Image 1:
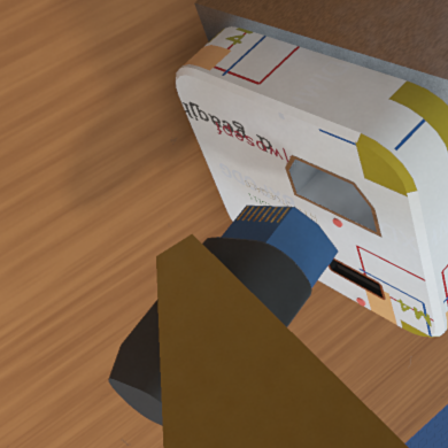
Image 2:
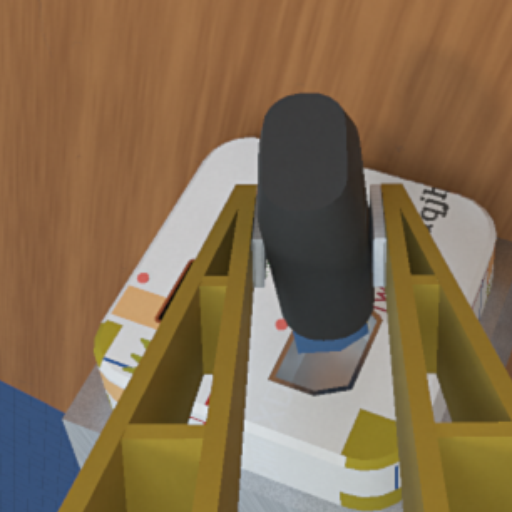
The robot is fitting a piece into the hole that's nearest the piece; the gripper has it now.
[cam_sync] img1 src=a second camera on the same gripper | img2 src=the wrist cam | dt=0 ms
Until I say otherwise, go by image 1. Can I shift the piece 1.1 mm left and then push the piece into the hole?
No. That move goes the wrong way. Tilt the piece's rear end 6° left and 4° to the far side, pivoting on its tip. Turn it 23° clockwise, as seen from its rear end. Shift the piece 1.1 mm right. Then guide it straight in.
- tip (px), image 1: (286,226)
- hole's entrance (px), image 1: (329,192)
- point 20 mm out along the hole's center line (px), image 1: (252,269)
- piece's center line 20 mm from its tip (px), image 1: (219,313)
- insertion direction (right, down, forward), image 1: [0.72, -0.65, 0.24]
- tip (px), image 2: (332,299)
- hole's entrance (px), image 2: (330,341)
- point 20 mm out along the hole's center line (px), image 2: (324,264)
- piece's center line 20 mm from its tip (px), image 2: (319,230)
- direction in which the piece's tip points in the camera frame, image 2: [0.10, 0.63, 0.77]
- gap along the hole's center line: 10.0 mm
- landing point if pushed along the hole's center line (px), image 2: (335,336)
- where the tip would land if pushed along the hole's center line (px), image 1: (323,188)
